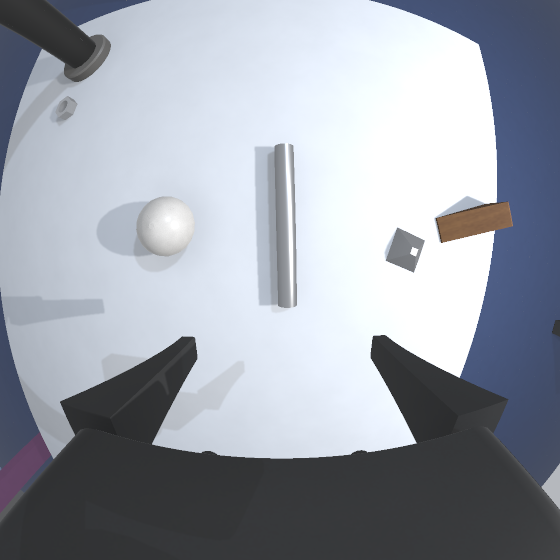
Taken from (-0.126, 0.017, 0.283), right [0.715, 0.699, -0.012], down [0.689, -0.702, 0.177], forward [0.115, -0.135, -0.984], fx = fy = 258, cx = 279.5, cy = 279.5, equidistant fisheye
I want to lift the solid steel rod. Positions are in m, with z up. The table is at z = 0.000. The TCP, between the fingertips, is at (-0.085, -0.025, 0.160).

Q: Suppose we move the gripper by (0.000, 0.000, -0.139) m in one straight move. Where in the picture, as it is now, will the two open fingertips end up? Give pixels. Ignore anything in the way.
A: (238, 291) and (328, 290)

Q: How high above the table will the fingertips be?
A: 0.022 m

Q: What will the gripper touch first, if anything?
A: Nothing

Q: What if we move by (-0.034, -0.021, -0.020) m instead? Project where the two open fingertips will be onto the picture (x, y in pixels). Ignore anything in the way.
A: (148, 317) and (297, 320)

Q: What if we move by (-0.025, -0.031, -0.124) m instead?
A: (198, 298) and (291, 299)
